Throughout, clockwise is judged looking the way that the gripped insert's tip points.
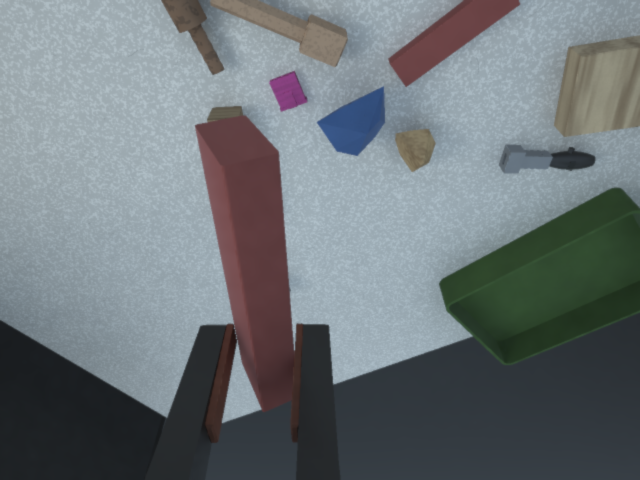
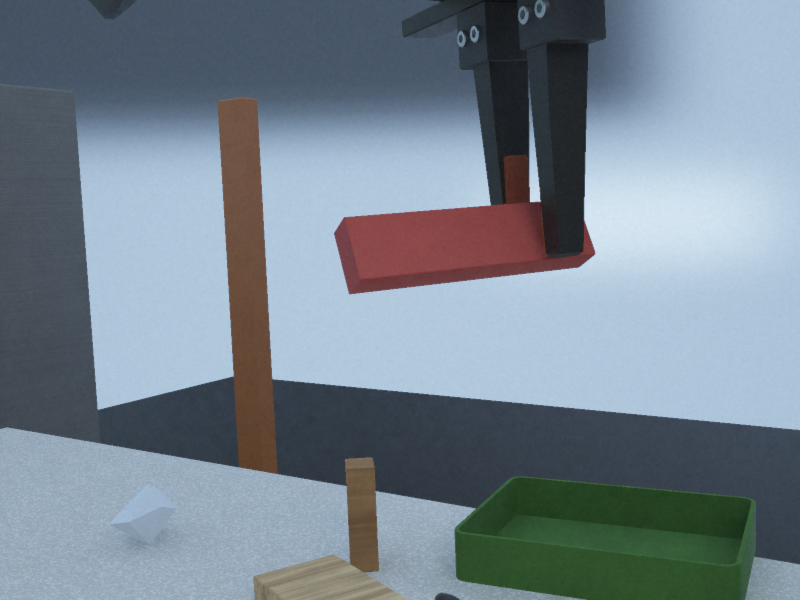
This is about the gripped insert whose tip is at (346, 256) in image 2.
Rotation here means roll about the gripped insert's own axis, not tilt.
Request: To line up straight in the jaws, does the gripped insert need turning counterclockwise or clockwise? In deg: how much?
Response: 26.5 degrees counterclockwise
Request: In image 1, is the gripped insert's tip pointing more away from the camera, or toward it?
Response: Toward
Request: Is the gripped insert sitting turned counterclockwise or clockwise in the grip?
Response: Clockwise
